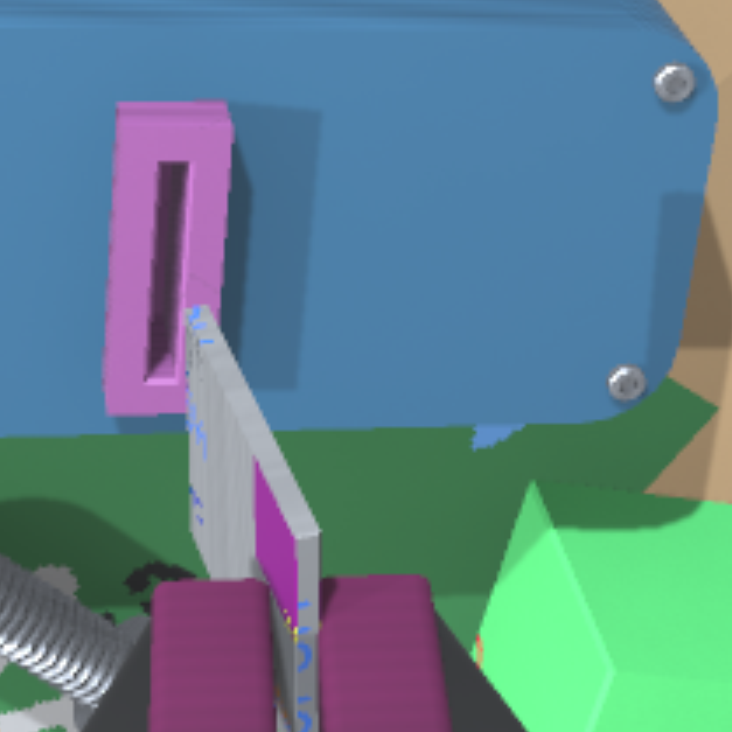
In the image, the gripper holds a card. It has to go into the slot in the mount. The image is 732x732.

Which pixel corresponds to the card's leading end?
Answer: (198, 419)

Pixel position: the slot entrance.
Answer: (168, 275)

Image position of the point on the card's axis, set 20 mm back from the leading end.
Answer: (263, 562)

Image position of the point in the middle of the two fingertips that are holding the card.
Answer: (292, 625)

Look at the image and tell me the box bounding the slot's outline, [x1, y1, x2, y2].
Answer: [148, 164, 189, 381]

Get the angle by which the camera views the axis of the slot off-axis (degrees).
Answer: 31.9 degrees

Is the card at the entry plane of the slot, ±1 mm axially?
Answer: No

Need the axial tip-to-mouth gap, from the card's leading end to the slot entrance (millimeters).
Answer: 24.4 mm

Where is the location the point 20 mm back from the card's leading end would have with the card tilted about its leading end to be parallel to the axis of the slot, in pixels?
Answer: (229, 564)

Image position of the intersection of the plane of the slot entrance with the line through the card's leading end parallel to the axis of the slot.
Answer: (169, 276)

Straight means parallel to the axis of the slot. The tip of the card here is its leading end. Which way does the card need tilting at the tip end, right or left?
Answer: Right

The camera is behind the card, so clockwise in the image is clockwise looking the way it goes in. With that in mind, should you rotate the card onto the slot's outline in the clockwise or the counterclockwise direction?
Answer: Rotate it in the clockwise direction.

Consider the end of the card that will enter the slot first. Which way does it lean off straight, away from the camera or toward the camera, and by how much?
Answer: Toward the camera, 2.0°

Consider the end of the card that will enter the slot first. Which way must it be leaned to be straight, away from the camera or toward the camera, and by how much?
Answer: Away from the camera, 2.0°

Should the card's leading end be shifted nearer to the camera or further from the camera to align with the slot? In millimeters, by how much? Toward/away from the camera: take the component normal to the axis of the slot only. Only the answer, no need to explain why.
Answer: Nearer, 0.1 mm
